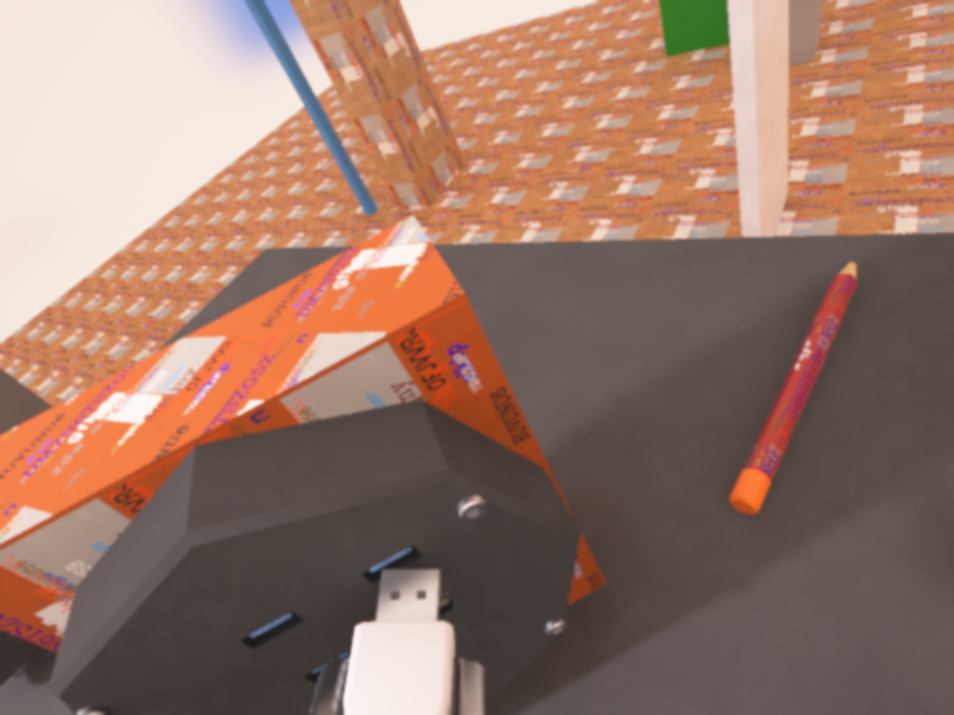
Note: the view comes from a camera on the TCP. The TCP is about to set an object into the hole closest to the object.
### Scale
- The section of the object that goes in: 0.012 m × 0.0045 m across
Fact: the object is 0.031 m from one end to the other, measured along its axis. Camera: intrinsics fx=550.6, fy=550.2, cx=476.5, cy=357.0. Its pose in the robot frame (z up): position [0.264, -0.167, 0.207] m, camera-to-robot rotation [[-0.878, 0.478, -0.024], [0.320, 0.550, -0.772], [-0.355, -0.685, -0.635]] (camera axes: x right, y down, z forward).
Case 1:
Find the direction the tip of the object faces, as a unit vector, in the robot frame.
[-0.33, -0.94, -0.03]
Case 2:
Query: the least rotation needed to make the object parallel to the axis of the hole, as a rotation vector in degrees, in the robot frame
[-2, 0, 19]
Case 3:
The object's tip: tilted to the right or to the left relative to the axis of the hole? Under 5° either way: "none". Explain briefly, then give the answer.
Tip at (412, 574)
20 mm back along its center line: (402, 677)
If it were straight, that would be at (436, 666)
The difference has a component of 36.4 px to the left
At about 5.61 px/mm, that's 36.4 / 5.61 = 6.5 mm
Its rear end leans asin(6.5 / 20) = 19° that way, so its tip points to the right
Final answer: Right
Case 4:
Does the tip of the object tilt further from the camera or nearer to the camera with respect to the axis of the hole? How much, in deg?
4° nearer
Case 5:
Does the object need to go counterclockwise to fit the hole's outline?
Yes
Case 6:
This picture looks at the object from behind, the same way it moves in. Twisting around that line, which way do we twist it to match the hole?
Counterclockwise.
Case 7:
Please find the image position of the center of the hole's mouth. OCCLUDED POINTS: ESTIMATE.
(392, 564)
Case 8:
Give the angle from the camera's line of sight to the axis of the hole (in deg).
55
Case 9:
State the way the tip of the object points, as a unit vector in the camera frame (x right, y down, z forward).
[0.00, -0.65, 0.76]
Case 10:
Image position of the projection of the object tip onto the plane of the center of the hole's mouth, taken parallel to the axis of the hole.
(408, 560)
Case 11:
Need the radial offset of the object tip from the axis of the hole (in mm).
3.5
